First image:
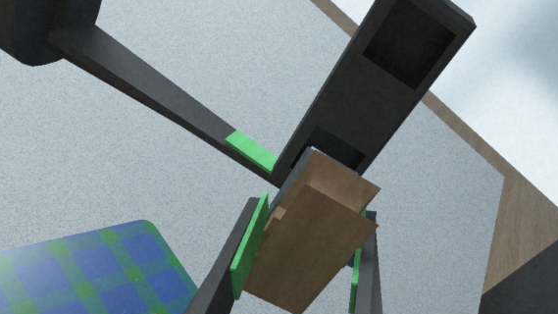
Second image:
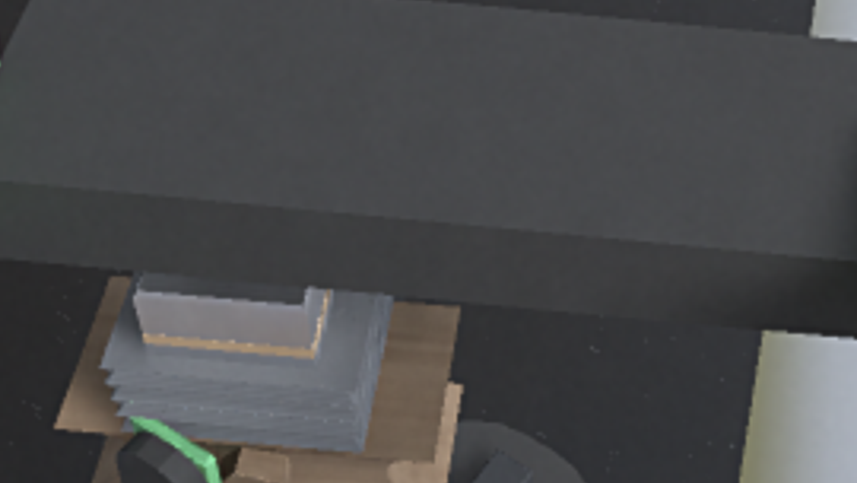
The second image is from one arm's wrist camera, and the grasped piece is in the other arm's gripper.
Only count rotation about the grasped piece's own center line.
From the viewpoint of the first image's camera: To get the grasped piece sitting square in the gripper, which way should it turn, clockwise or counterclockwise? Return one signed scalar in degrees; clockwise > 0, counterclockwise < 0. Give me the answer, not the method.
-28

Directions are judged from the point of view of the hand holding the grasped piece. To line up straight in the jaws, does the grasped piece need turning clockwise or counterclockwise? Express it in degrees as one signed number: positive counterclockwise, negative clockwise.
28

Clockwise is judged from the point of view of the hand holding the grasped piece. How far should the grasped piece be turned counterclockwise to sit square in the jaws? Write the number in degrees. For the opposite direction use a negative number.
28

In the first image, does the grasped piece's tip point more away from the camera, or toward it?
Away
